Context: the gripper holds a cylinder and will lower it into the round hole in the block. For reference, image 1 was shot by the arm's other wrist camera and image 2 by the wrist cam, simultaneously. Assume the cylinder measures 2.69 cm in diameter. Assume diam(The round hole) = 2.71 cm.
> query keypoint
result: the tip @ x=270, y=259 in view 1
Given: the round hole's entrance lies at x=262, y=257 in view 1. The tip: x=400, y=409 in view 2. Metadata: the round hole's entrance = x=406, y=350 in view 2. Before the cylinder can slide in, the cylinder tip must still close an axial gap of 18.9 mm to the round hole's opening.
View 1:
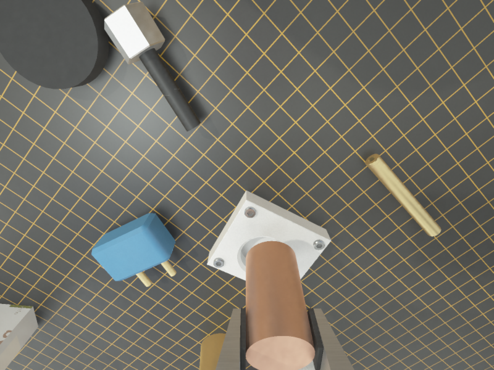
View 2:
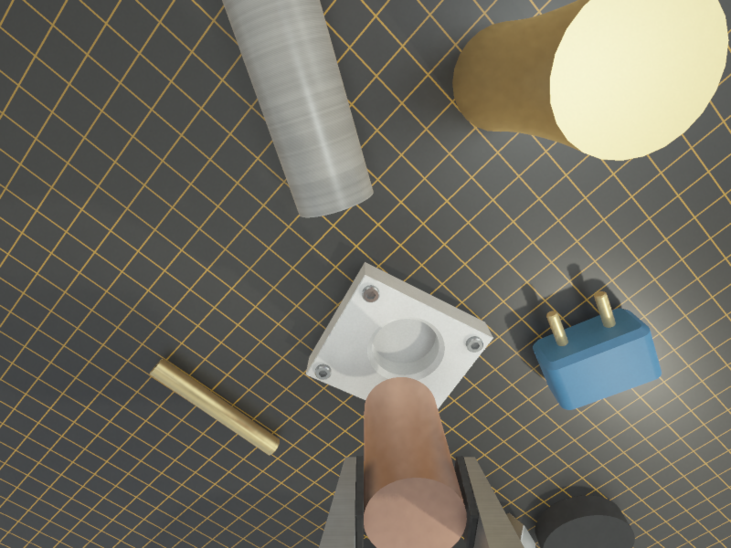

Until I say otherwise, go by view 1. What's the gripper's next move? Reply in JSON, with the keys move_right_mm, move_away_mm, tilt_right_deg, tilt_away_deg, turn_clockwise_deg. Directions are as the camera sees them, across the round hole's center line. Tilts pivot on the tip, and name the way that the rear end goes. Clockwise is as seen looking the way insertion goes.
{"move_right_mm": -4.6, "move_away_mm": 12.8, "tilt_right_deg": 1, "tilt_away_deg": -8, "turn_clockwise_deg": 0}
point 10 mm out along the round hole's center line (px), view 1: x=263, y=268
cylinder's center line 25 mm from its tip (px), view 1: x=274, y=299
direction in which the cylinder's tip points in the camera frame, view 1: [0.00, -0.53, 0.85]
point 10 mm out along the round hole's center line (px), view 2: x=408, y=365
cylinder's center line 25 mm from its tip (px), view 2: x=406, y=454
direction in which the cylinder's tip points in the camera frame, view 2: [0.00, -0.28, 0.96]
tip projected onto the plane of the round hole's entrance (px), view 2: x=396, y=377
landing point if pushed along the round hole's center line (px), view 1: x=268, y=239
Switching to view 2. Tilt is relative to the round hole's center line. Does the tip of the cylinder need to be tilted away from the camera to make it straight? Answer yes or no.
no
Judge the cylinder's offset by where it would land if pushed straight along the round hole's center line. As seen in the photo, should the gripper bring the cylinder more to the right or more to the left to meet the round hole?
It should bring it more to the right.
